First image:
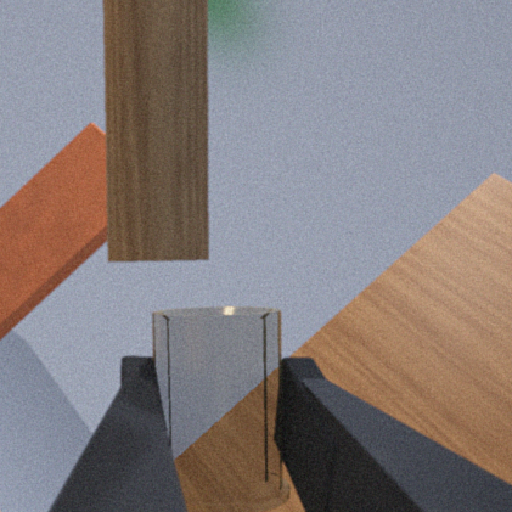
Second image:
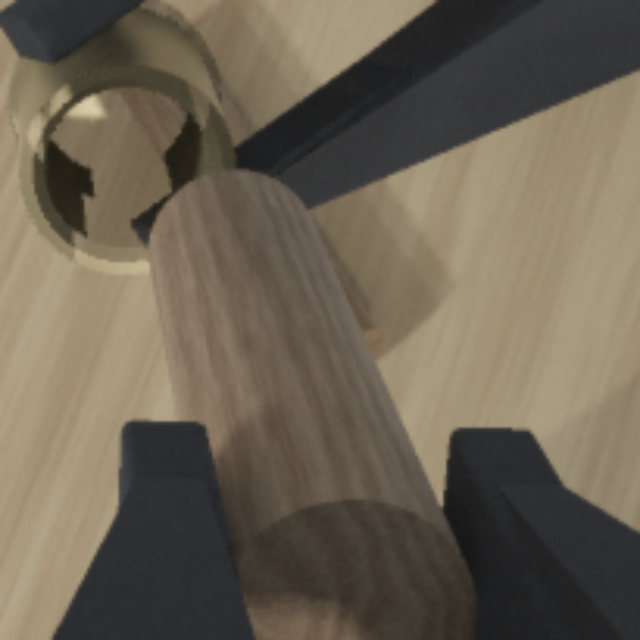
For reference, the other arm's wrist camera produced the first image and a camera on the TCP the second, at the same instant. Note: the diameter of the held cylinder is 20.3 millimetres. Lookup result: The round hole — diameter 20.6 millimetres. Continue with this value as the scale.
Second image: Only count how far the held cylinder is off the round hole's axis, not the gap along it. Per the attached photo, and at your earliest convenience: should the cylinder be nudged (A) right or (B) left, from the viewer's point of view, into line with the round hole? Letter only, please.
B
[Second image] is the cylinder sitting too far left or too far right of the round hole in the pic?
too far right
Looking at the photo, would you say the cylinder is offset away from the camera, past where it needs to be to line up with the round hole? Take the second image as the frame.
Yes
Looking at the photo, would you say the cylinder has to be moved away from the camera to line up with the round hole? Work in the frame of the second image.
No
